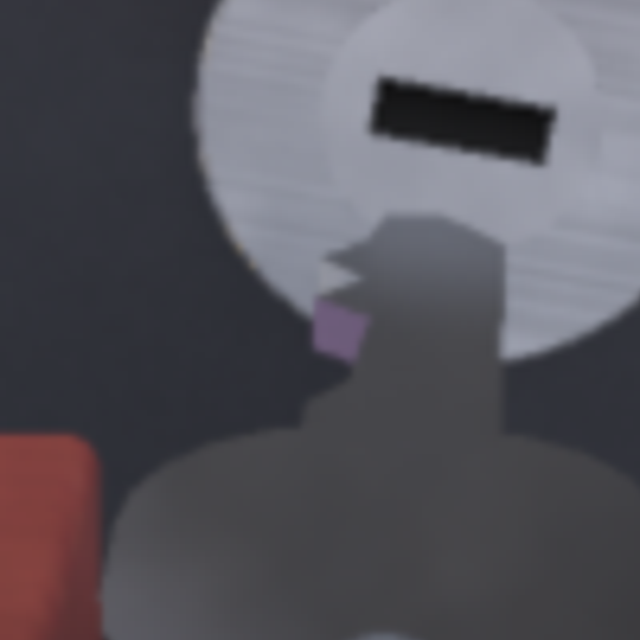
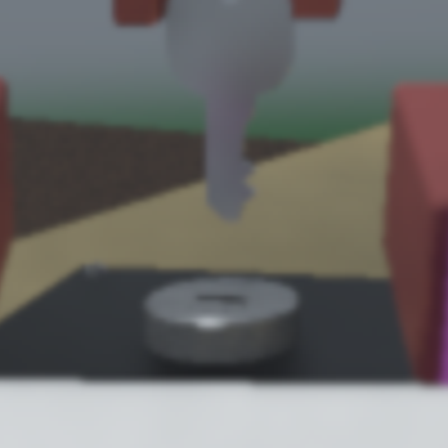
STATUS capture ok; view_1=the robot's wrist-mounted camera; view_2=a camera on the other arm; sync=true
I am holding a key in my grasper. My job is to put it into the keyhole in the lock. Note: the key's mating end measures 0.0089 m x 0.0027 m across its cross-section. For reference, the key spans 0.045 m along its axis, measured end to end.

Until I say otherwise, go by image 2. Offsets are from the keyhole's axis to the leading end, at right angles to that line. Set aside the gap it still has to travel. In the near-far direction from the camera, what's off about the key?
It's too far from the camera.

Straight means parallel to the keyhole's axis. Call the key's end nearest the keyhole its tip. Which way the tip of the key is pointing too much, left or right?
It points too much to the left.

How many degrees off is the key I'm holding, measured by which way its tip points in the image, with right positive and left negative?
-2°

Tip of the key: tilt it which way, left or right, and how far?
2° to the right

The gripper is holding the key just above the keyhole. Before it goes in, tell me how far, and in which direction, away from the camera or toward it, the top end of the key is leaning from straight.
6 degrees, away from the camera

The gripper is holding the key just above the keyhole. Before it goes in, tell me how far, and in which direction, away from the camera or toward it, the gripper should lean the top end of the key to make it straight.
6 degrees, toward the camera

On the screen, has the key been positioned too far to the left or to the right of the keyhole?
It has been positioned too far to the right.

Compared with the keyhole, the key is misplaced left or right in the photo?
Right
